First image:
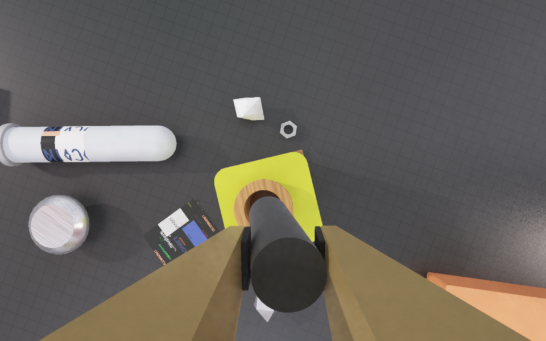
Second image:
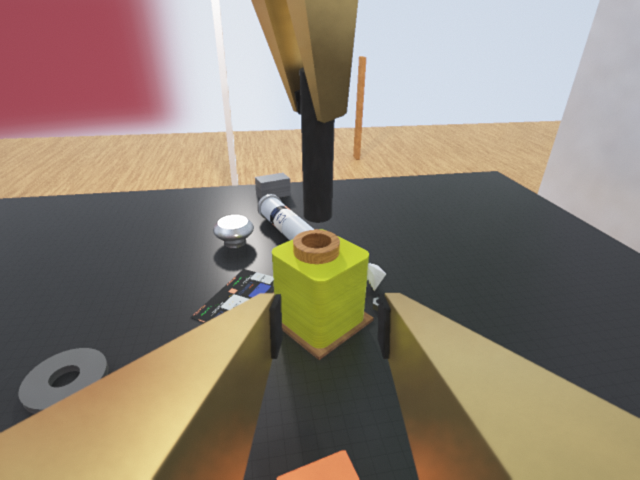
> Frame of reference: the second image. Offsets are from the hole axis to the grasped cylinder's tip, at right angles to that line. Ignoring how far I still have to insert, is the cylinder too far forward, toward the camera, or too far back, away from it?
It's too far forward.
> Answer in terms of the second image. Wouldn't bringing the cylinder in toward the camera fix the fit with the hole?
No
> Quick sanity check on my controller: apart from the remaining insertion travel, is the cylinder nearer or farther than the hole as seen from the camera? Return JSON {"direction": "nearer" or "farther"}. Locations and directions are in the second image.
{"direction": "nearer"}
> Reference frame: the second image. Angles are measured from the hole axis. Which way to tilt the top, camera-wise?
Away from the camera.
